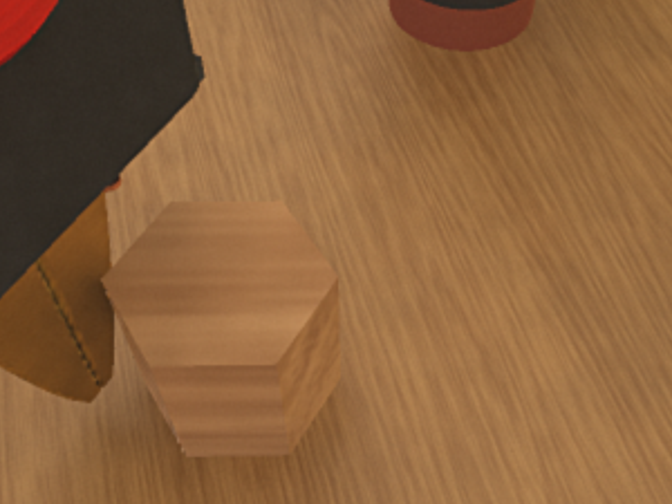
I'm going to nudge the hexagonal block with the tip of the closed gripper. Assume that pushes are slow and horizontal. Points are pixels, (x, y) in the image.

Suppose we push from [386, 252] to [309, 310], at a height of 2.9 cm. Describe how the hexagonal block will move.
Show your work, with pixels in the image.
In the image, it goes mostly left.
The center of mass is at [232, 333]. Projected to the push's height, it's at [227, 311].
The push's line passes below the center of mass.
Pushing left, below the center of mass, turns it clockwise.
Answer: It slides, and turns clockwise by about 20° (seen from above).
